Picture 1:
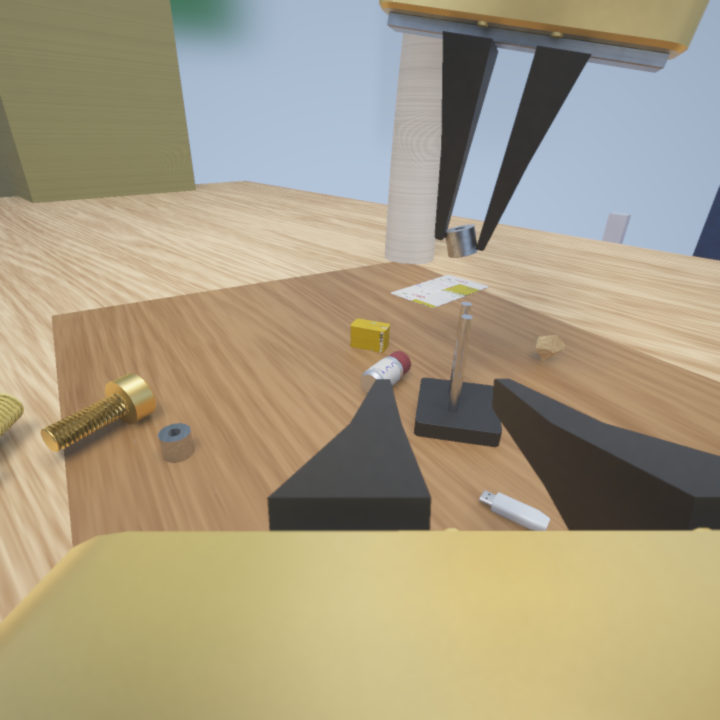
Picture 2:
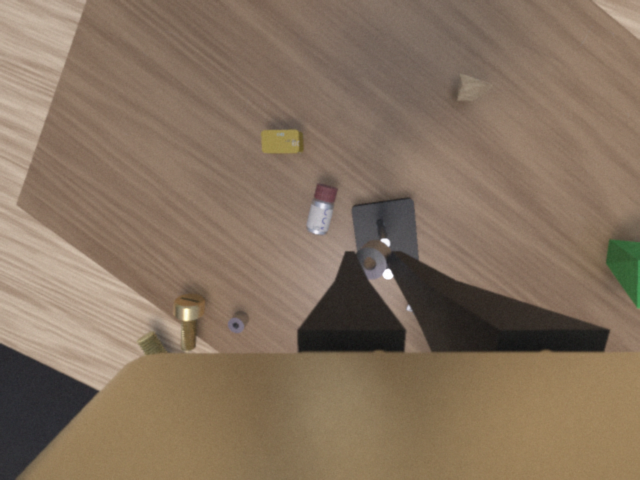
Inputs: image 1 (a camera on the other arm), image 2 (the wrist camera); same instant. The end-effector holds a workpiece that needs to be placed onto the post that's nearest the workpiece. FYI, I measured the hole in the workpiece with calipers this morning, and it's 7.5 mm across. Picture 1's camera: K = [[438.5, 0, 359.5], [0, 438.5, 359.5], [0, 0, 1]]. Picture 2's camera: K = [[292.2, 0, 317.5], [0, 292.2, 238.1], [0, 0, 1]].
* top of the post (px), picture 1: x=466, y=303
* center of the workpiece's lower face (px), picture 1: x=463, y=253
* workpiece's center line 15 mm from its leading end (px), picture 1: x=459, y=229
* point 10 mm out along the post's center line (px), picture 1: x=468, y=288
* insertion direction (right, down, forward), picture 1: [-0.03, 0.88, 0.47]
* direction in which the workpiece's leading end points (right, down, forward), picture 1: [0.24, 0.89, 0.39]
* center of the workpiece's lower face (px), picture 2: x=376, y=254
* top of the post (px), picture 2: x=384, y=243
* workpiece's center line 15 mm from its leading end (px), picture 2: x=369, y=263
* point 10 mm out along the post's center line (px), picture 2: x=385, y=247
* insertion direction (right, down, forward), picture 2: [0.15, -0.26, 0.95]
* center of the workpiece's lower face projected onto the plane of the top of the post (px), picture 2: x=374, y=240
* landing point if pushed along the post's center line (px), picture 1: x=456, y=301
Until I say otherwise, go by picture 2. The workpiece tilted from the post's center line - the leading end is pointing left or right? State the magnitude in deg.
right, 16 degrees
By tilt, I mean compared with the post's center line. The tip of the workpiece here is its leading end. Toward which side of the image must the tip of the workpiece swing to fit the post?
Left
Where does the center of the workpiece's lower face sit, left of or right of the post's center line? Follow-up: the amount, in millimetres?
left, 6.1 mm
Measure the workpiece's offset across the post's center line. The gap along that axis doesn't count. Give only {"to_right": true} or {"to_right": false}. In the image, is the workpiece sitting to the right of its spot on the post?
{"to_right": false}
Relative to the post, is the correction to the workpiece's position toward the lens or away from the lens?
Away from the lens
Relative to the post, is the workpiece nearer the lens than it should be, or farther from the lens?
Nearer
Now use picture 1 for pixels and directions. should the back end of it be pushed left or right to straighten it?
right
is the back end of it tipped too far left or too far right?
left
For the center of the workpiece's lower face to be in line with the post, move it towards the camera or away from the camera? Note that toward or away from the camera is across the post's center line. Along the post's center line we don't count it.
towards
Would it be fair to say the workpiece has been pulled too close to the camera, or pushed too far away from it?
pushed
